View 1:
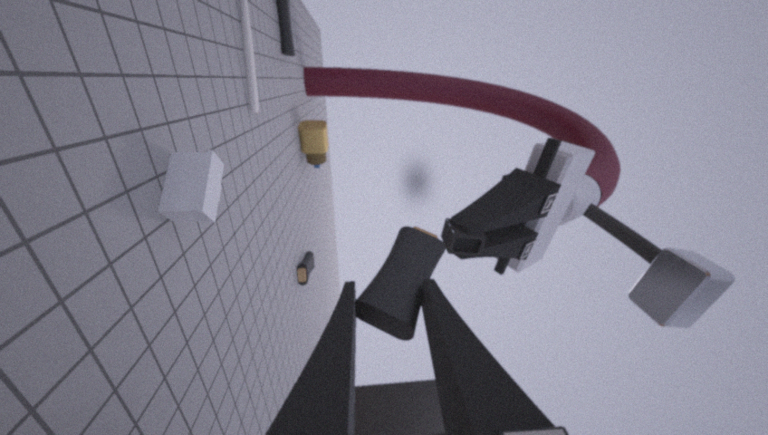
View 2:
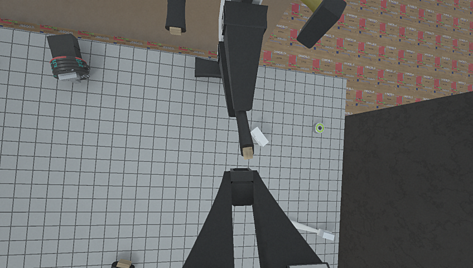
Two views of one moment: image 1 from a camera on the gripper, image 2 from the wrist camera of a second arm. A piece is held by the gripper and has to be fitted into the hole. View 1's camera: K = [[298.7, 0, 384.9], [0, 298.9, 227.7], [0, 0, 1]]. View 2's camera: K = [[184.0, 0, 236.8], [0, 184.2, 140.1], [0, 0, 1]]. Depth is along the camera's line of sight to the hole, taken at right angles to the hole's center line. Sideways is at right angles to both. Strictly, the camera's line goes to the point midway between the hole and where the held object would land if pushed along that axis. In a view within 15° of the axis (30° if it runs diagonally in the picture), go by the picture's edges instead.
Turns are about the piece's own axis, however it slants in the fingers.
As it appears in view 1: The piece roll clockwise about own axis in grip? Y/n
yes
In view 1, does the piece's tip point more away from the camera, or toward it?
away
